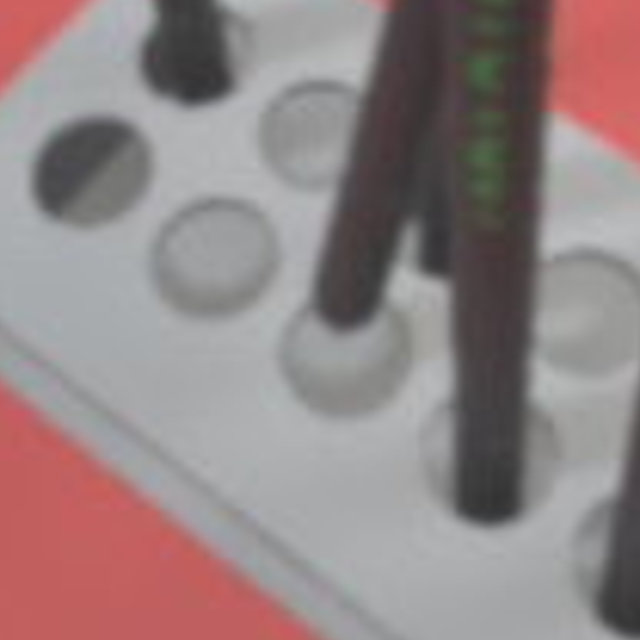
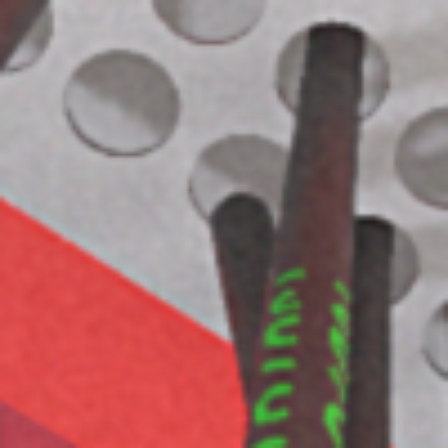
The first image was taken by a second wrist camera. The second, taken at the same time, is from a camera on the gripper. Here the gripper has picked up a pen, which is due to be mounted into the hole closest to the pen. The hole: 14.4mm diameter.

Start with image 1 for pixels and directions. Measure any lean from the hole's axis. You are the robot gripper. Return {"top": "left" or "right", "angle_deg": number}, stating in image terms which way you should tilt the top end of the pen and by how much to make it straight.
{"top": "left", "angle_deg": 11}
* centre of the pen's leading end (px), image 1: (334, 334)
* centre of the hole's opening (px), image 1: (347, 352)
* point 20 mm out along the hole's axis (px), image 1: (336, 273)
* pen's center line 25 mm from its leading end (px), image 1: (367, 226)
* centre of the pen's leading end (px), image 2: (233, 192)
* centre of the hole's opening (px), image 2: (245, 186)
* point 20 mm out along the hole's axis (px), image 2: (230, 255)
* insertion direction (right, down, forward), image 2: [-0.06, -0.32, 0.95]
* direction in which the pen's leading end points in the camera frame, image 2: [-0.24, -0.30, 0.92]
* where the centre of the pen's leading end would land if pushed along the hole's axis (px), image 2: (235, 181)
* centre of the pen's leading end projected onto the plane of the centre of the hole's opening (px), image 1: (336, 346)
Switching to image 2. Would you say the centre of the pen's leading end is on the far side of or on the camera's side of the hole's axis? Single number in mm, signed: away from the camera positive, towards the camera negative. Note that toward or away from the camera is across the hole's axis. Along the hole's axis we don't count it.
-0.4
